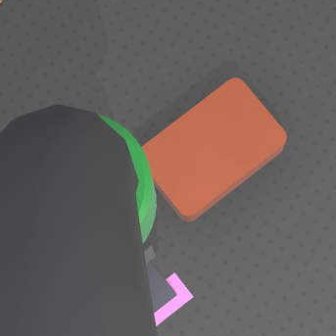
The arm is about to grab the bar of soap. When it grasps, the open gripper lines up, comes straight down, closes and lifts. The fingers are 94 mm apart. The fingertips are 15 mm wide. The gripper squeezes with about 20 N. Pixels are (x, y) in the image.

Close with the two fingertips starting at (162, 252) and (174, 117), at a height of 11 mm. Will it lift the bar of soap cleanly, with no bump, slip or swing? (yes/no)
no
